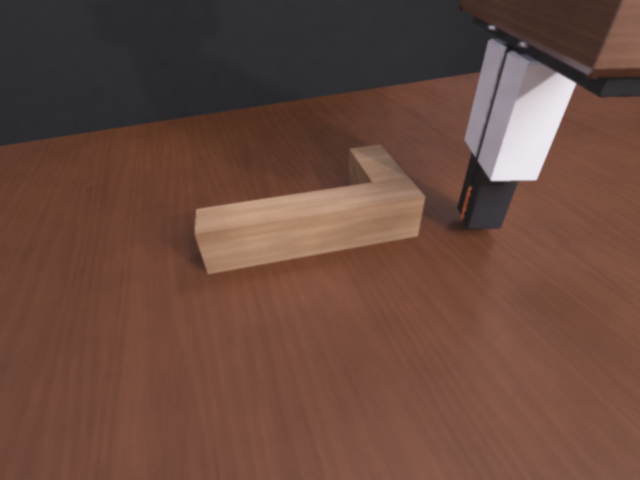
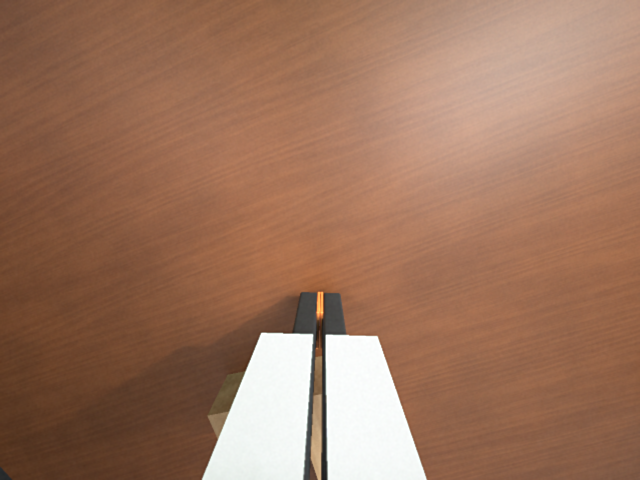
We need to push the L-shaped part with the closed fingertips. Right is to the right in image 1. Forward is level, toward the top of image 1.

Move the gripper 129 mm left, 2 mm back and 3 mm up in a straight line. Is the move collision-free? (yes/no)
no
